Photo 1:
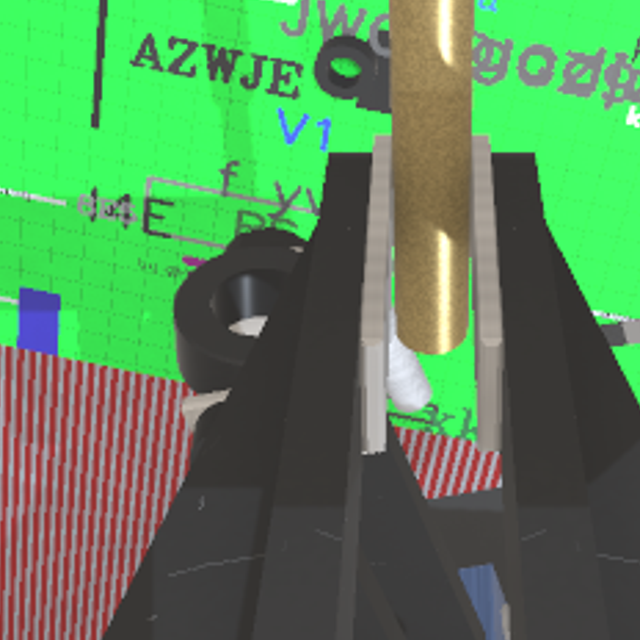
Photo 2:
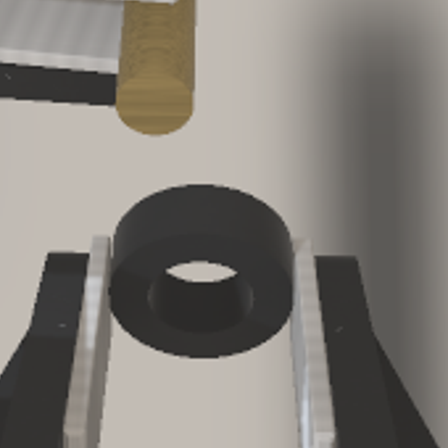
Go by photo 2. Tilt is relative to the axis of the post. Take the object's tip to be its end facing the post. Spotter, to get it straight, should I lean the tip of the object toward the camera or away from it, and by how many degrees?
Away from the camera, 3°
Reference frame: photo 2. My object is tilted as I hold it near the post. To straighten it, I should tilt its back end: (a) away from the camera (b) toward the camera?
b
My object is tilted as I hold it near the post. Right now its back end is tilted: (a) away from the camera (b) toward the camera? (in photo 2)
a
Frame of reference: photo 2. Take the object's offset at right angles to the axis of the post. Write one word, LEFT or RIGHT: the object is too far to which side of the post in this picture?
RIGHT
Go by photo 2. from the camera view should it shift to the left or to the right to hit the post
to the left
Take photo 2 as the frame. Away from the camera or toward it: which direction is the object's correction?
Toward the camera.
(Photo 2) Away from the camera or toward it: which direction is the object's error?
Away from the camera.
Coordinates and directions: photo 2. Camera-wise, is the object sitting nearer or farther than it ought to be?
farther
